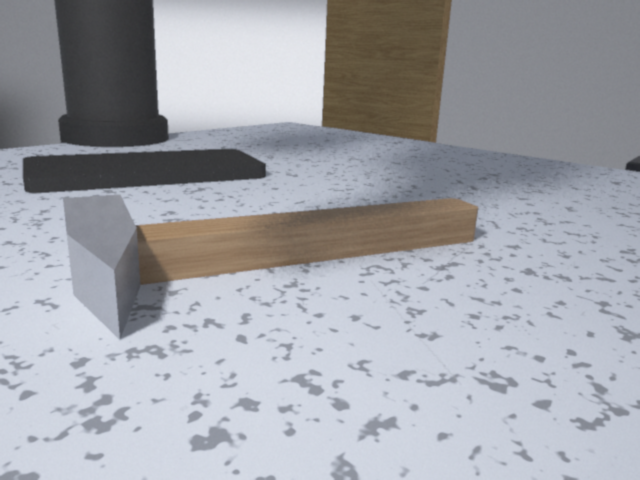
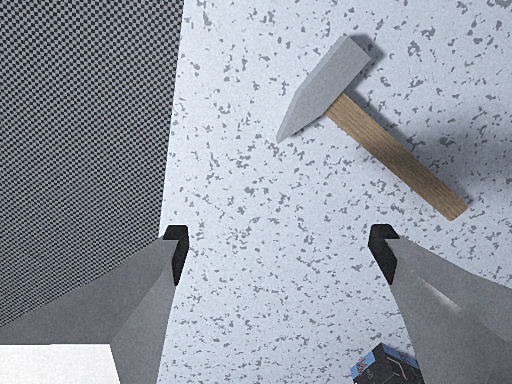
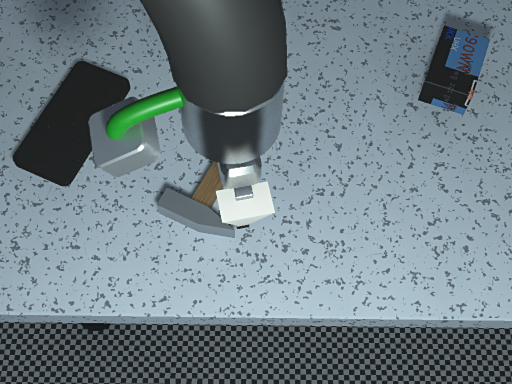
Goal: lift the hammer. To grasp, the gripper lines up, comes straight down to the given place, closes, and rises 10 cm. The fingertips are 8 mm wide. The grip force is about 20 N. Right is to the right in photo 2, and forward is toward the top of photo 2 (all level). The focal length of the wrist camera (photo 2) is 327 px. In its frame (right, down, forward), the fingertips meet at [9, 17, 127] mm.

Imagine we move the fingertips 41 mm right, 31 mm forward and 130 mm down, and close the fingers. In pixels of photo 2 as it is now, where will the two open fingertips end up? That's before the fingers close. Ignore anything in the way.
[275, 97] and [374, 97]

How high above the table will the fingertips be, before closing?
15 mm

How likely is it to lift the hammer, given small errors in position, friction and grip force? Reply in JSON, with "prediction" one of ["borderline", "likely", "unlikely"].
{"prediction": "likely"}

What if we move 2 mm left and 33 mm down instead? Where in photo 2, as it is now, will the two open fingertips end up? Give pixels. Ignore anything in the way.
[197, 198] and [343, 197]

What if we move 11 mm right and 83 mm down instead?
[230, 161] and [343, 161]

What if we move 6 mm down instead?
[191, 227] and [363, 226]

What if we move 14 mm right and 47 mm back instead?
[229, 324] and [384, 323]
